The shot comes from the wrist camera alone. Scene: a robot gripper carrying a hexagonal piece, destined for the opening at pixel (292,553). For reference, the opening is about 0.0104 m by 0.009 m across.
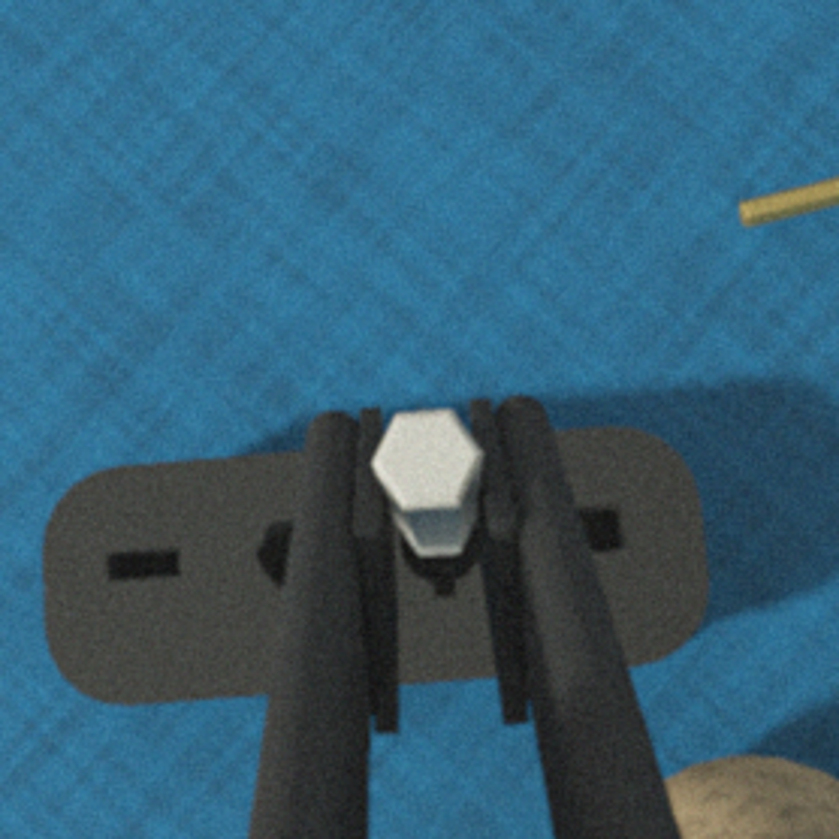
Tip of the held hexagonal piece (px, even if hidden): x=437, y=520
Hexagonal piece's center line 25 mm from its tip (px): x=433, y=495
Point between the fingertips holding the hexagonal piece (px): x=432, y=489
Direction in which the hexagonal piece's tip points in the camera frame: [0.05, 0.17, 0.98]
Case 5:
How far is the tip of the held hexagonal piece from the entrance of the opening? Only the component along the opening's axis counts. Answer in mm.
Unclear from nearly end-on: roughly 24 to 46 mm. A side view would settle it.
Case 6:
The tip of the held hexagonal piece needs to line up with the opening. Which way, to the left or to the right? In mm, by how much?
20.2 mm left
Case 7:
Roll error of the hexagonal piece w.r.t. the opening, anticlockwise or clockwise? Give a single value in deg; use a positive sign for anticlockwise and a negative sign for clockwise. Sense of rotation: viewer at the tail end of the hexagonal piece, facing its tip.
0
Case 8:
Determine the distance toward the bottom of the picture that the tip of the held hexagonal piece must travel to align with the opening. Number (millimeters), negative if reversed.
1.1
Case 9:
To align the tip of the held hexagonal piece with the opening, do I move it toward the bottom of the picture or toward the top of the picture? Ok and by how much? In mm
1.1 mm down
